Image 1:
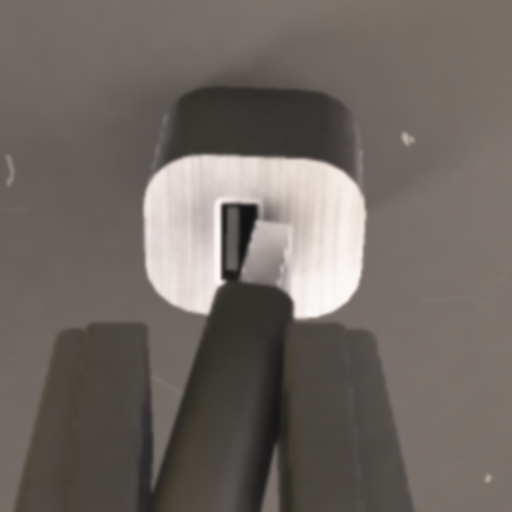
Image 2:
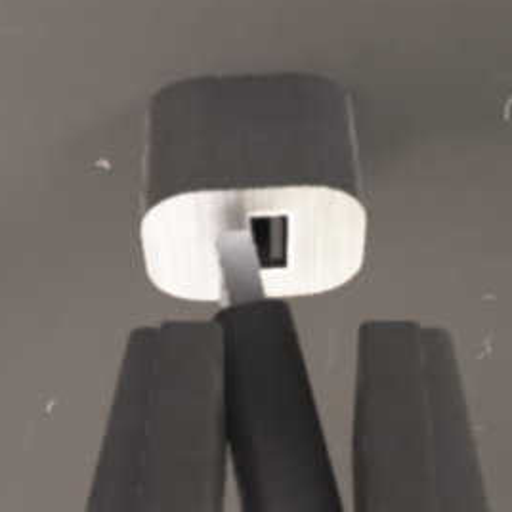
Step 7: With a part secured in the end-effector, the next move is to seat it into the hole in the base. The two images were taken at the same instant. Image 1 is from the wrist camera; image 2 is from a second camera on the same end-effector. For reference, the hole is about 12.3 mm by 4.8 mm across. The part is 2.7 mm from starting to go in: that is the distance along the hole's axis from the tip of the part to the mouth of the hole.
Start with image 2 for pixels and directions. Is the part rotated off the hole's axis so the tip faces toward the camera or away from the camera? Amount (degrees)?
Away, 8°
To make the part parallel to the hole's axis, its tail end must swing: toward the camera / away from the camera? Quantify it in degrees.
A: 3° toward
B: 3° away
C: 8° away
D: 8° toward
C
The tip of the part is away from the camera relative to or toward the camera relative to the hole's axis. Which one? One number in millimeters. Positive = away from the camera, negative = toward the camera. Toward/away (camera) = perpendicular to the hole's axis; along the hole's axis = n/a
0
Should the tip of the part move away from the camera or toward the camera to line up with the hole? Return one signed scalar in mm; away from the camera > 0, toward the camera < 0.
0
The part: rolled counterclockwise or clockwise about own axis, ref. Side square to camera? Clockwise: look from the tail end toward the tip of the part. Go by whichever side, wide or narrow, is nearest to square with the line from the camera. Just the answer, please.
Clockwise
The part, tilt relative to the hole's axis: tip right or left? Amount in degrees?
Left, 8°
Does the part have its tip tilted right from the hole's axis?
No
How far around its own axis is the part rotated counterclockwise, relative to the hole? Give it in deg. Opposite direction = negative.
0
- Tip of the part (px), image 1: (274, 257)
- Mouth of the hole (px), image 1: (238, 242)
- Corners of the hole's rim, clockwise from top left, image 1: (220, 201), (259, 202), (256, 283), (219, 281)
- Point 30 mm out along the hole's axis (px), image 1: (221, 410)
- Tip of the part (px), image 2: (234, 263)
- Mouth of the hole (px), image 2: (269, 242)
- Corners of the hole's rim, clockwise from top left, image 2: (249, 215), (289, 213), (288, 268), (251, 270)
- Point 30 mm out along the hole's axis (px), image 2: (283, 472)
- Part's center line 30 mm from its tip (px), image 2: (282, 477)
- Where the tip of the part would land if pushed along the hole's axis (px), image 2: (233, 244)
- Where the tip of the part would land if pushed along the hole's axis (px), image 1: (274, 245)
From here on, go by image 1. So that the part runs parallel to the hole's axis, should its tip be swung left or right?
Left
